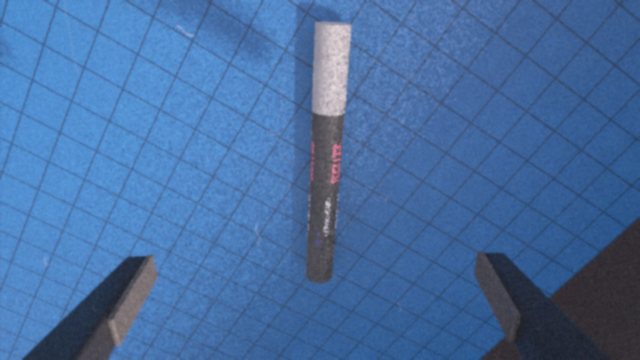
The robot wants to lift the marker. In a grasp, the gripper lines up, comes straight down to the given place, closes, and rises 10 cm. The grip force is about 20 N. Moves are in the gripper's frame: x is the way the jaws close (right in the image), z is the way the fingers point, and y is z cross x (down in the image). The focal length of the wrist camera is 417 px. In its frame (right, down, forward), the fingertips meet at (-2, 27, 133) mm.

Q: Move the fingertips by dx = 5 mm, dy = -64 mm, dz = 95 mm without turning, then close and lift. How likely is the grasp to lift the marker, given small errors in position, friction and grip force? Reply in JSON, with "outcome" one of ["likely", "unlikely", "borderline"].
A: {"outcome": "likely"}

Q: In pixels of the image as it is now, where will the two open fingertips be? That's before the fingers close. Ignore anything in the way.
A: (214, 23) and (437, 20)

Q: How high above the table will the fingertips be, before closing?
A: 3 mm

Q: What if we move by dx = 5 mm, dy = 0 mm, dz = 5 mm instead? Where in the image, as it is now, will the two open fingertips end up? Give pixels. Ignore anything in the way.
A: (176, 255) and (484, 252)

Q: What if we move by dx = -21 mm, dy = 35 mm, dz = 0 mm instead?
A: (116, 345) and (402, 343)

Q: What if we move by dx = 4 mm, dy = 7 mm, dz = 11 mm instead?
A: (183, 263) and (474, 260)

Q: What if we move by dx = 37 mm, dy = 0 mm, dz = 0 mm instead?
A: (269, 264) and (590, 261)

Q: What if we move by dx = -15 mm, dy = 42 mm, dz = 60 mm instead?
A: (185, 258) and (391, 256)

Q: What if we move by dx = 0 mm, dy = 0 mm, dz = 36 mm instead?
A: (188, 209) and (445, 206)

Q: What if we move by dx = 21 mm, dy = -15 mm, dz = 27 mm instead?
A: (233, 185) and (515, 181)
